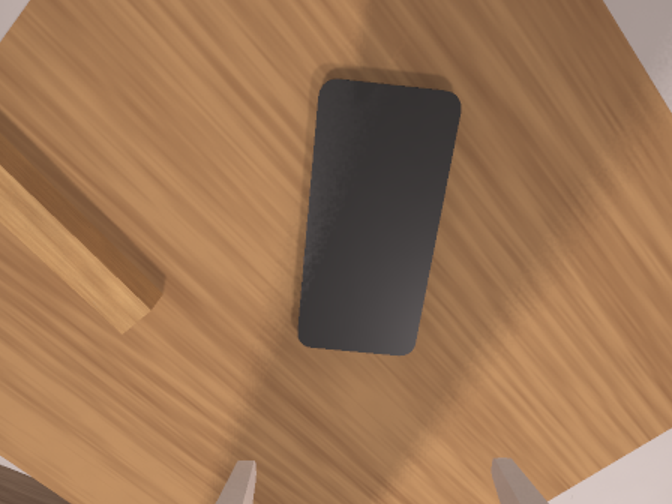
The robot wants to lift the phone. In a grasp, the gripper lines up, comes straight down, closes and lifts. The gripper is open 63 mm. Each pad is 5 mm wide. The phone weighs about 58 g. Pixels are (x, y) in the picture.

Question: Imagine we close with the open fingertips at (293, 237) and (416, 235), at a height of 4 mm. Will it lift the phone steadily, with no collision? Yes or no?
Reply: No
